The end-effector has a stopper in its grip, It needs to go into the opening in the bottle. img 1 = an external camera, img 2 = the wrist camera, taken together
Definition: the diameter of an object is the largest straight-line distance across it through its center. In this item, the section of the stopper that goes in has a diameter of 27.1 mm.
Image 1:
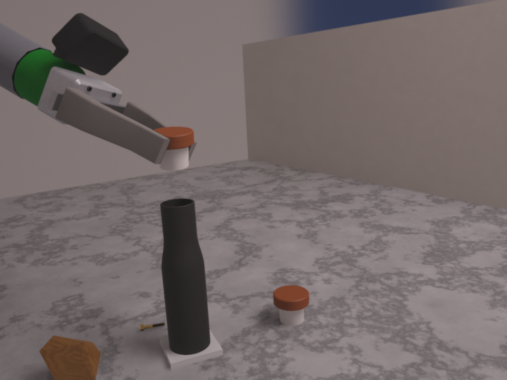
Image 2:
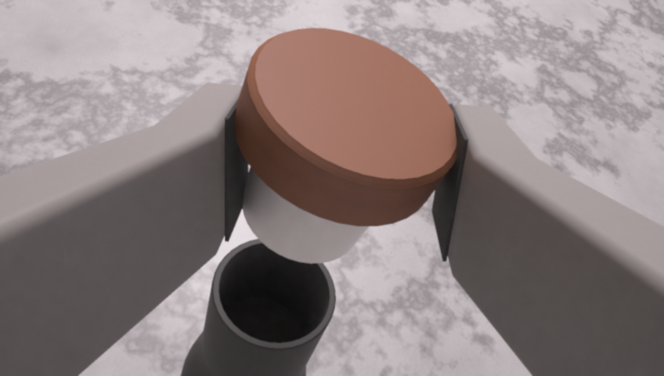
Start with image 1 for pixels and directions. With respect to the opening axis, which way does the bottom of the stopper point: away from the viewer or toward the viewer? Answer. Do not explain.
away
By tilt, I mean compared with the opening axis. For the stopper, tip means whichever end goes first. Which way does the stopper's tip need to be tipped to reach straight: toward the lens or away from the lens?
Toward the lens, by 7°.
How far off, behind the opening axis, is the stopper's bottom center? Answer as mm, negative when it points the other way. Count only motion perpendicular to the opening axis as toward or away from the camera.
0
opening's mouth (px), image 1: (177, 202)
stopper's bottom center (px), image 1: (174, 166)
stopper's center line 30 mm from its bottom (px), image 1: (171, 132)
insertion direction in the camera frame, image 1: [0.05, 0.97, 0.23]
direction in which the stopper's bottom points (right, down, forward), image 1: [0.02, 0.94, 0.35]
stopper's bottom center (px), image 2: (302, 211)
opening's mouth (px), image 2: (275, 289)
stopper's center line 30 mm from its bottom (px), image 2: (357, 102)
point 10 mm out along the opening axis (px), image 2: (282, 269)
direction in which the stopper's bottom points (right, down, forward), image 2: [-0.34, 0.63, 0.70]
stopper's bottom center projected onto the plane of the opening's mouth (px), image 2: (274, 289)
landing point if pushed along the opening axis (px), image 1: (177, 202)
